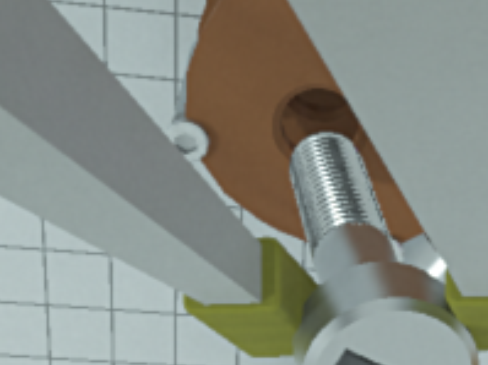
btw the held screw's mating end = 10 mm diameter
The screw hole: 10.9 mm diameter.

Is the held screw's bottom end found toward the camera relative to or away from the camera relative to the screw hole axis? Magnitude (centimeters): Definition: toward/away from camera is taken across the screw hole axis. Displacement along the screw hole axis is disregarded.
away, 0.19 cm

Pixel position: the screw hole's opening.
(320, 128)

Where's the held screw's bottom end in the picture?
(325, 165)

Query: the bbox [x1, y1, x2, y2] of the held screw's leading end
[289, 132, 360, 197]

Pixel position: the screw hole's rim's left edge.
(280, 125)

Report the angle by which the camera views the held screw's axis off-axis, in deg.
24°

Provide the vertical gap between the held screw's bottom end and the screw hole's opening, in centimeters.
0.78 cm

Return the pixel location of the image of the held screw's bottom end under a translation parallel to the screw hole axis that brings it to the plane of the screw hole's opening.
(326, 142)

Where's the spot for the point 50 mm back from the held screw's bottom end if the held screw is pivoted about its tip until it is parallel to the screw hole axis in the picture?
(318, 356)
